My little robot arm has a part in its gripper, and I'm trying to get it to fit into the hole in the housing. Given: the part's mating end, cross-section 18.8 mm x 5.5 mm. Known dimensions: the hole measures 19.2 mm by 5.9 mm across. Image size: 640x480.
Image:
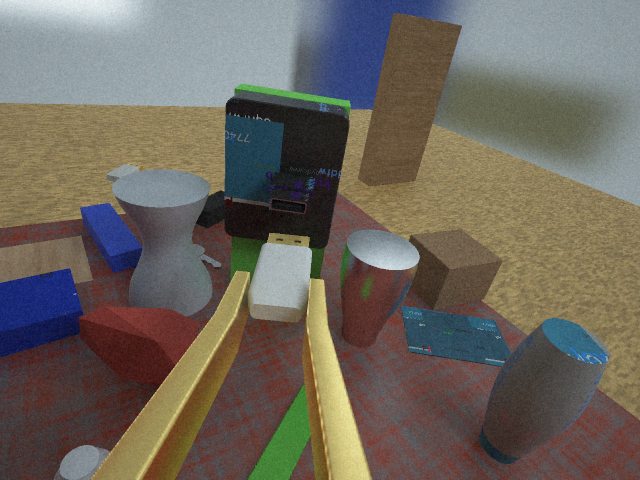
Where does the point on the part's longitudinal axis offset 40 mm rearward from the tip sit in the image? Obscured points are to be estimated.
[278, 296]

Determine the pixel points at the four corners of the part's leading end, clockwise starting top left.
[269, 232], [309, 236], [308, 246], [269, 242]

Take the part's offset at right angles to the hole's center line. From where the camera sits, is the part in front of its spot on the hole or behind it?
in front

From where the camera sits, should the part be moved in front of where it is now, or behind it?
behind

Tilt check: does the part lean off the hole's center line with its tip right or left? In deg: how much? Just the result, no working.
Left, 1°

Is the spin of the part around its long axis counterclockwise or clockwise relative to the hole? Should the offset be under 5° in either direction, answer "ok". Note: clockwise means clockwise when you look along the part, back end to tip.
ok

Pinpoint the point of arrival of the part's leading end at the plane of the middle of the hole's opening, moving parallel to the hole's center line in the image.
[297, 201]

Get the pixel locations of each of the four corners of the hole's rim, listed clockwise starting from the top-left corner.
[272, 199], [305, 204], [304, 213], [271, 208]

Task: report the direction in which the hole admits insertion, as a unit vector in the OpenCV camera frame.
[0.04, -0.53, 0.85]

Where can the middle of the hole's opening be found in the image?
[288, 206]

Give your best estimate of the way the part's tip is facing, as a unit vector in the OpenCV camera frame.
[0.04, -0.56, 0.83]

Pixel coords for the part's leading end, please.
[289, 239]

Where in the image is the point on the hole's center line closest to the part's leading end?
[278, 244]

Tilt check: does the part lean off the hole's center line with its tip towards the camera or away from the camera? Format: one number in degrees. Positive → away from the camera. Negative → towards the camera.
-2

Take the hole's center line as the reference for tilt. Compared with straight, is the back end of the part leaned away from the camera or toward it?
Away from the camera
